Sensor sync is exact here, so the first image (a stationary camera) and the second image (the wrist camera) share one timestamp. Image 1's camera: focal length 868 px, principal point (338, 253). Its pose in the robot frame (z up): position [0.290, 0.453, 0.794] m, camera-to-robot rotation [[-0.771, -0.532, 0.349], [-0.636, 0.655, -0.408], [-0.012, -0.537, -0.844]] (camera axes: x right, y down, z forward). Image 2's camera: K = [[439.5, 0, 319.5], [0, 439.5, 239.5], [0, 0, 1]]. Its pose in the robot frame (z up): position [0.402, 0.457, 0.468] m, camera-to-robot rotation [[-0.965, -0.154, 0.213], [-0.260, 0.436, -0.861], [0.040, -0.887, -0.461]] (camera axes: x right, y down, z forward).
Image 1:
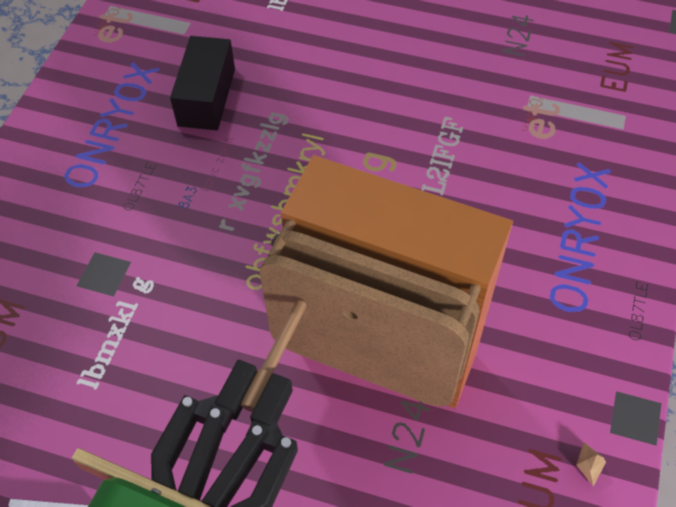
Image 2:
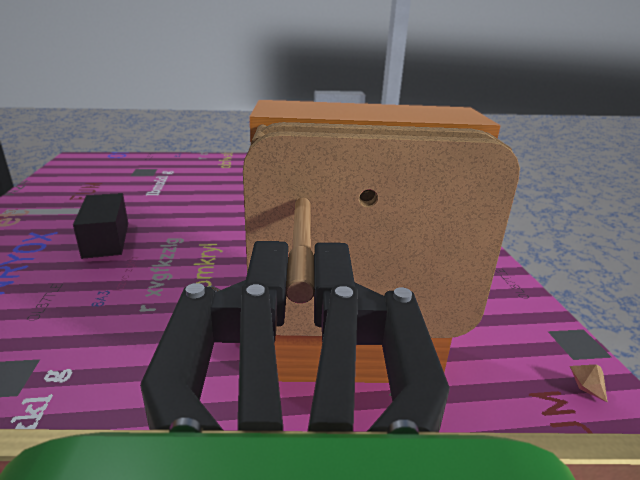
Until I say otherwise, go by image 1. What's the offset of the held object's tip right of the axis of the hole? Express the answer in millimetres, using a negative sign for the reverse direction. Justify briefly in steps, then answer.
Tip at (302, 302), hole at (350, 315)
Gap along the axis ≈ 1.1 mm
Pushed straight in, it lands at (303, 300)
Its miss has a component of 49.2 px left
Scale that way ≈ 1.93 px/mm
Offset = 49.2 / 1.93 = 25.5 mm
So: -25.5
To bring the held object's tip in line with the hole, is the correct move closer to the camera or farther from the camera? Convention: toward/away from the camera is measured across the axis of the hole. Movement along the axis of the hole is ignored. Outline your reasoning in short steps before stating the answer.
Image 1: tip at (302, 302), hole at (350, 315)
Image 2: tip at (302, 203), hole at (368, 198)
Let g be the gap along the axis, d the offset away from image 1's camera, and s the offset to the right in image 1
s ≈ -25.5 mm
In image 1 it looks 4.6 mm out along the axis: 0.9 g + 0.44 d + 0.01 s = 4.6
In image 2 it looks -26.1 mm across the axis (right is positive): -0.57 d + 0.82 s = -26.1
Solving: g = 0.9 mm, d = 9.1 mm
So: closer
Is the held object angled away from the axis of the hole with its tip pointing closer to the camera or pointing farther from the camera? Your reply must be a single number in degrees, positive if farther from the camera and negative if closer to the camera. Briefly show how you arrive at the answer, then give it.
If it were straight, the held object would be seen about 65° from end-on
It's seen about 65° from end-on
Its rear end leans 65 - 65 = 0°
So: 0
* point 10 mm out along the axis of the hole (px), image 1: (342, 331)
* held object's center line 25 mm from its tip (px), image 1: (281, 341)
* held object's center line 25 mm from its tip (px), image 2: (301, 230)
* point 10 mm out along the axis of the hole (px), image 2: (371, 208)
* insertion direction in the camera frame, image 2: [-0.02, -0.46, 0.89]
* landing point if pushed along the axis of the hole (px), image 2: (302, 202)
